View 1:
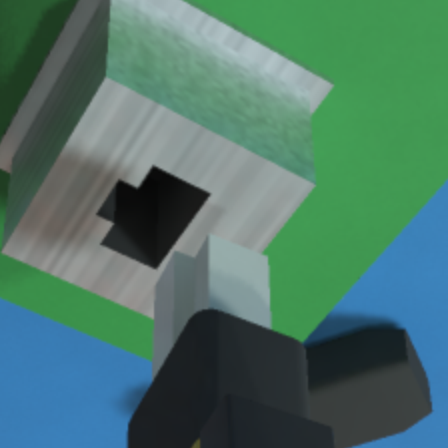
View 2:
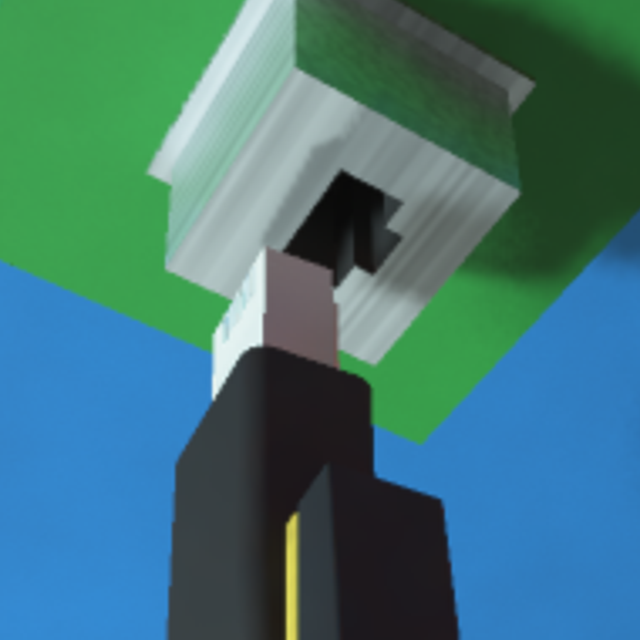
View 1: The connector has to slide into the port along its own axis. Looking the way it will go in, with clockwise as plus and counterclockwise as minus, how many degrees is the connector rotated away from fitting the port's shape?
-6°

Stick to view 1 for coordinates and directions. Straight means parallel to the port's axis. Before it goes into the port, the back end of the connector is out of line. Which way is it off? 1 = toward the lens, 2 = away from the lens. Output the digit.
1

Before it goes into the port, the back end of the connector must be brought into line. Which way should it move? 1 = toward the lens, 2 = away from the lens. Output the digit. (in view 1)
2

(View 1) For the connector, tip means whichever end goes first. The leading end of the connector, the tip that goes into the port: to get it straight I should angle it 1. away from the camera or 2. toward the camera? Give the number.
2

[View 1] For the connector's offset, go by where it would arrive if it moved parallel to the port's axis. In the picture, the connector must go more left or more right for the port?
More left

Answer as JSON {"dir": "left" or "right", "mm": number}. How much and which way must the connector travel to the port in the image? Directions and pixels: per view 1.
{"dir": "left", "mm": 6.3}
